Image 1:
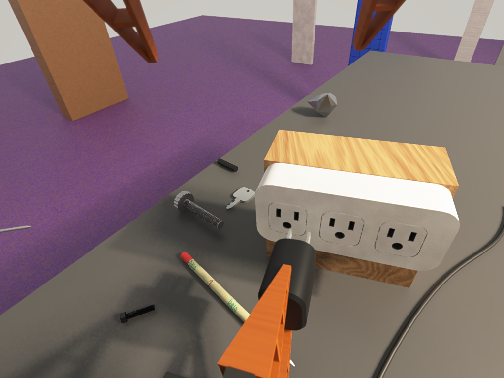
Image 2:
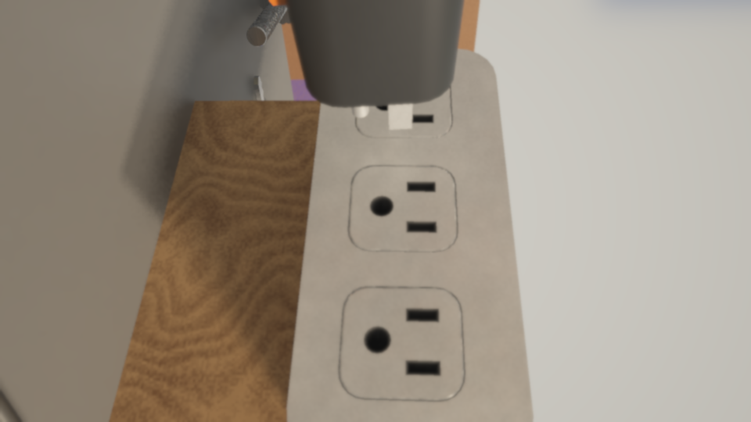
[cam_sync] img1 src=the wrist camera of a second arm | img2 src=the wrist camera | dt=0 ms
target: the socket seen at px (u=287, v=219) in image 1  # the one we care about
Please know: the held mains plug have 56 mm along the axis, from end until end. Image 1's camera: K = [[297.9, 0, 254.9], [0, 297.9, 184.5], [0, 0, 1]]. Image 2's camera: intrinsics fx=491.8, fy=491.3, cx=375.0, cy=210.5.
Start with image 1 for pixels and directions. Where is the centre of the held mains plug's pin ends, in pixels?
(300, 238)
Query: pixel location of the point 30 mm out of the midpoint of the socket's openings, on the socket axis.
(277, 252)
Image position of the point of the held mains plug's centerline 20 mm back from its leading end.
(294, 261)
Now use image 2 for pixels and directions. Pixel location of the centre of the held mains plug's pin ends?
(381, 111)
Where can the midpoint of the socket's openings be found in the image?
(403, 102)
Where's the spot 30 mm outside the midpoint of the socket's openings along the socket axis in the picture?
(404, 25)
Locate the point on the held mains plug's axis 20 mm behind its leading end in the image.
(378, 59)
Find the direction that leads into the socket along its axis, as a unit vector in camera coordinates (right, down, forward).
[0.04, 0.47, 0.88]
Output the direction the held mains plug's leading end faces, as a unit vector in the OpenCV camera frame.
[0.04, 0.47, 0.88]
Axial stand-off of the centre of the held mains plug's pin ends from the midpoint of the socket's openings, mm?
9.6 mm
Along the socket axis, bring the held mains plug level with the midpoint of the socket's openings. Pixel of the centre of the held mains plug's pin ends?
(382, 131)
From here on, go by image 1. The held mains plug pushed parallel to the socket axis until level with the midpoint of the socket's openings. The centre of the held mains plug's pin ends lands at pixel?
(302, 228)
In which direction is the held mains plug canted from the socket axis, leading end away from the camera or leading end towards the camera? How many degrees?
0°
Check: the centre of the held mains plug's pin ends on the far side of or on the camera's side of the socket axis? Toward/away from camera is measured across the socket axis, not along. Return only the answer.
far side
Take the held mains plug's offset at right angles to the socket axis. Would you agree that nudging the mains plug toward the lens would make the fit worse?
No
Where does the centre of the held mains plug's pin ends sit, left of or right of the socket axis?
right
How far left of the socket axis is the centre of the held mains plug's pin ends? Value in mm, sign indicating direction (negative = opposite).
-12.1
